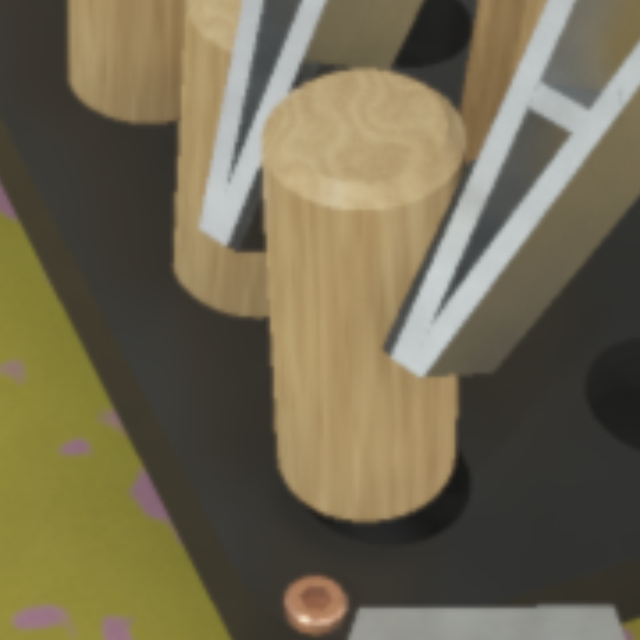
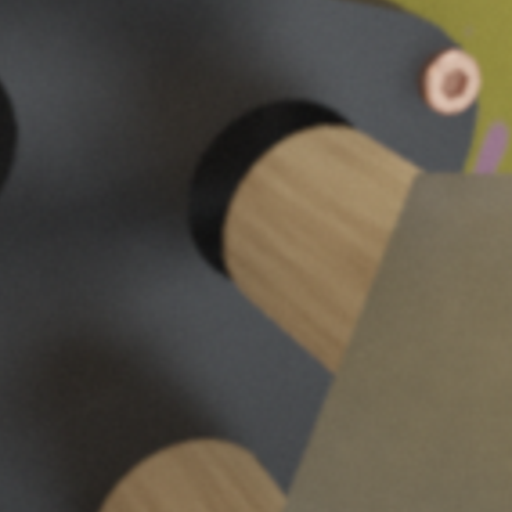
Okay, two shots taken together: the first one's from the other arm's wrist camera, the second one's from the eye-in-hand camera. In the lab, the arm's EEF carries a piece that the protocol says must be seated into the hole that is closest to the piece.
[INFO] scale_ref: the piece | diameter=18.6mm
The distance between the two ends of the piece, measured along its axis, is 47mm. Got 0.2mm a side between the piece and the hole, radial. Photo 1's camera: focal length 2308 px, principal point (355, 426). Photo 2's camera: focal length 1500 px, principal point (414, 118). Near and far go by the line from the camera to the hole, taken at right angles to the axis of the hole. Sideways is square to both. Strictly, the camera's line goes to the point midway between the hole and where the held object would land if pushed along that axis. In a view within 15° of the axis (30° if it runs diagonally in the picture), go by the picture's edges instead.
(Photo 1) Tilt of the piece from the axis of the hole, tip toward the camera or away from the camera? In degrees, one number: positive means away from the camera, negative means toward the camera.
3
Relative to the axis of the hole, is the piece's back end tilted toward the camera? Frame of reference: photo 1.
Yes
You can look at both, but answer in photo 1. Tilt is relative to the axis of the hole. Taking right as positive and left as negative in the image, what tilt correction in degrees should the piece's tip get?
-6°
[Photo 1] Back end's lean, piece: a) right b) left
b
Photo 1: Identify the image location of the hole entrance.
(382, 476)
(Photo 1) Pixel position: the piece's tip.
(366, 461)
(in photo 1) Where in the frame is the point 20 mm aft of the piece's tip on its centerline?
(365, 332)
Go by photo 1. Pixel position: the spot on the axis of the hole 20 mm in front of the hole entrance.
(403, 344)
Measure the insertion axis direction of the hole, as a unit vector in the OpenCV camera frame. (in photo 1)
[-0.09, 0.68, 0.73]
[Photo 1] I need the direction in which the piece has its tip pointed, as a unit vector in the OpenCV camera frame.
[0.01, 0.65, 0.76]
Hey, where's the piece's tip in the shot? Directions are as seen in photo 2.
(303, 213)
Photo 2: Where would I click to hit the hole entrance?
(281, 194)
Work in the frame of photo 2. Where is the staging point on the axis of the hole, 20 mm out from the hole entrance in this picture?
(379, 279)
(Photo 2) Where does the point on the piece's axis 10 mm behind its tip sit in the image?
(361, 256)
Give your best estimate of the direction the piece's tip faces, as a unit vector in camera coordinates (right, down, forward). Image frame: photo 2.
[-0.57, -0.34, 0.75]
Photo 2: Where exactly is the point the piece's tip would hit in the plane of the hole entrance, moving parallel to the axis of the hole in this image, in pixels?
(294, 205)
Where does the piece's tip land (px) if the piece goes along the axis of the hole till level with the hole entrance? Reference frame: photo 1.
(364, 474)
